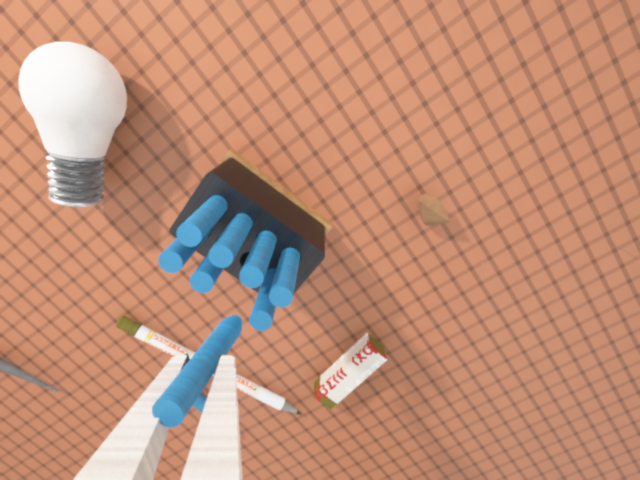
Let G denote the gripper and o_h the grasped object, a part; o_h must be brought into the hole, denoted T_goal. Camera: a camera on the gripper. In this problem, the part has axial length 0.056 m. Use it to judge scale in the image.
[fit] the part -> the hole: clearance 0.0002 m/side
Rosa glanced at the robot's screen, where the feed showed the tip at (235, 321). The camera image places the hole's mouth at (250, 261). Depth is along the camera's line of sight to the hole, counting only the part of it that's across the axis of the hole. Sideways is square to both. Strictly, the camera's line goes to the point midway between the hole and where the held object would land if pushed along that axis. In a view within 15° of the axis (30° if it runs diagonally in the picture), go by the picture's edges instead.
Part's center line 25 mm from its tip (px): (211, 354)
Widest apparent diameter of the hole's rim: 20 px
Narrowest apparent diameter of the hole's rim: 18 px
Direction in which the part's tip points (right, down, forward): [0.14, -0.27, 0.95]
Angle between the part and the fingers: 16.4 degrees
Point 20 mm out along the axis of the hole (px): (241, 280)
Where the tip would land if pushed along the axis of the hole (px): (250, 282)

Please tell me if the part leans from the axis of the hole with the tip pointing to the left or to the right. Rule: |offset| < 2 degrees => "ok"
Right

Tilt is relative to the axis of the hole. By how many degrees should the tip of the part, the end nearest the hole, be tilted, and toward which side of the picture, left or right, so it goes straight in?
8.3° to the left

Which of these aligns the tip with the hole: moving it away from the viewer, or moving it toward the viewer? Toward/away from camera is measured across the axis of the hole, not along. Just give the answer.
Toward

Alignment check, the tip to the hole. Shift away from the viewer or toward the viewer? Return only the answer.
Toward

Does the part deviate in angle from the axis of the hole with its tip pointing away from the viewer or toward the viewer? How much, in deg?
2.6 degrees away
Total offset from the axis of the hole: 12 mm
